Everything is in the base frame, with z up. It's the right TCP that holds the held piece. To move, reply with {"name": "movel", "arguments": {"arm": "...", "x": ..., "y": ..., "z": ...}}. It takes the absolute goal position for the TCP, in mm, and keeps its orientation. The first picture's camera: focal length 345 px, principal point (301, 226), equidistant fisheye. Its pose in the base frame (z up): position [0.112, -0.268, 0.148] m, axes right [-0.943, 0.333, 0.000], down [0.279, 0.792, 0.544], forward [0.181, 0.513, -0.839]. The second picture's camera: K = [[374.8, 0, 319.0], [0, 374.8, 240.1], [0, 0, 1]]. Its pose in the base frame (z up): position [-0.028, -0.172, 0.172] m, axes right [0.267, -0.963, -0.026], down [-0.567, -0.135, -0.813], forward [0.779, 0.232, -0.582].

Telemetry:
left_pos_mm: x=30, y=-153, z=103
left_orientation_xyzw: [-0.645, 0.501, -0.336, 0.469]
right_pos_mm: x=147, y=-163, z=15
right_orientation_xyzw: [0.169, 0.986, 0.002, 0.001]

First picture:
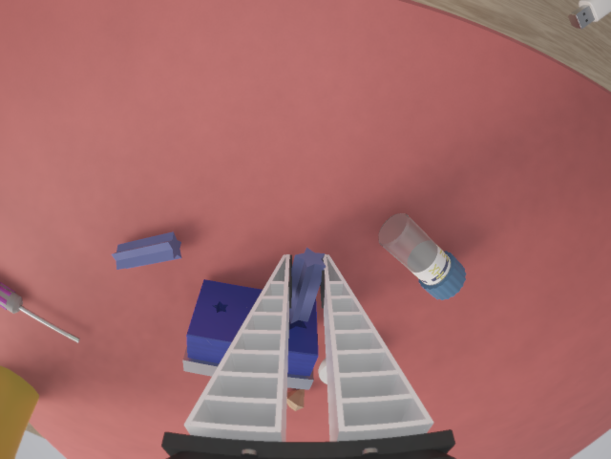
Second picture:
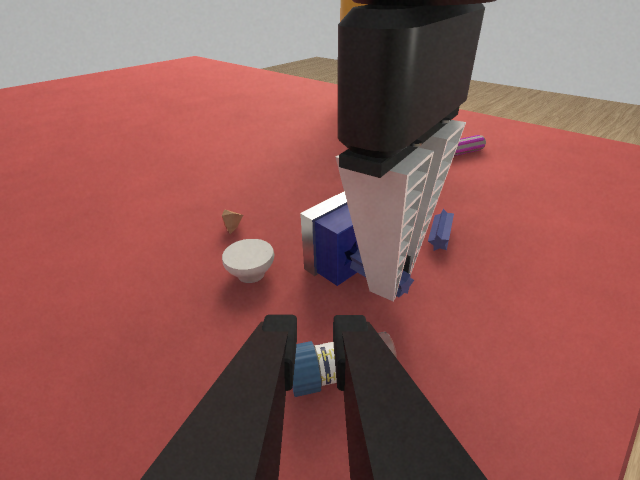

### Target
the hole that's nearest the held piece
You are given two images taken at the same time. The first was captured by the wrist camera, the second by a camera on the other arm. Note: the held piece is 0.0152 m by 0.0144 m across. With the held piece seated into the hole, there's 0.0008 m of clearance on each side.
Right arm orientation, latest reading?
[0.169, 0.986, 0.002, 0.001]

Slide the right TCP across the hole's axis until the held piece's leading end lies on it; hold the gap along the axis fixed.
{"name": "movel", "arguments": {"arm": "right", "x": 147, "y": -163, "z": 15}}
